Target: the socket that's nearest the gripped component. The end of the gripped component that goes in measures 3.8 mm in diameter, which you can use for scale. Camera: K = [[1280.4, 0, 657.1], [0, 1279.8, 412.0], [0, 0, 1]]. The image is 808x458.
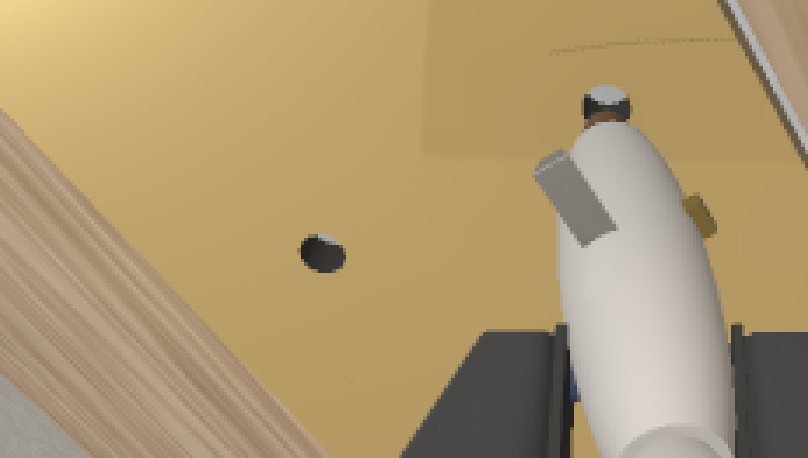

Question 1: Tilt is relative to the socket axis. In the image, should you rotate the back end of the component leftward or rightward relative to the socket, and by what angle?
Leftward, 6°
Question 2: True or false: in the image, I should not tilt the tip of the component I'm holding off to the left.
True
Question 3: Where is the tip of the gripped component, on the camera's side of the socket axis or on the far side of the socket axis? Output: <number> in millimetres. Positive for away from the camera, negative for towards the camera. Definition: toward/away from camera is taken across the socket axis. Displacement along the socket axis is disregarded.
0
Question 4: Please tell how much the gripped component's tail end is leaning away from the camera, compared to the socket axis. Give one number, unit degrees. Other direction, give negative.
-4
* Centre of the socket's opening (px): (606, 108)
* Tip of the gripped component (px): (605, 131)
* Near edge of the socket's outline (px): (607, 85)
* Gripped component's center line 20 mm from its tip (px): (629, 249)
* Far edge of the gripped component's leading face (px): (604, 152)
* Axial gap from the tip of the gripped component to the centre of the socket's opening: 4 mm
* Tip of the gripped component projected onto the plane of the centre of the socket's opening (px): (607, 108)
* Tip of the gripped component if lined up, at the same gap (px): (604, 131)
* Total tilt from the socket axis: 7 degrees
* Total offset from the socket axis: 0 mm
